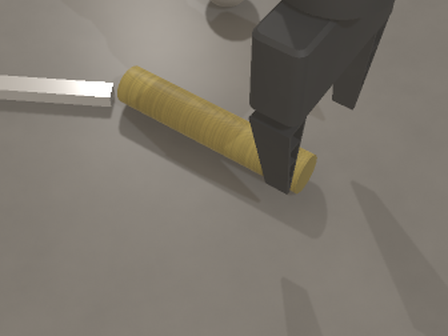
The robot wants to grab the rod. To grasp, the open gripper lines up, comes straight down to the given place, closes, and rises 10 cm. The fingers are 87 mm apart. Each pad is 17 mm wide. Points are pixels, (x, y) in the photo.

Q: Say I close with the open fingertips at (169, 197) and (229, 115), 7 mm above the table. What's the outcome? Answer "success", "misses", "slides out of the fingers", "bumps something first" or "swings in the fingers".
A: success
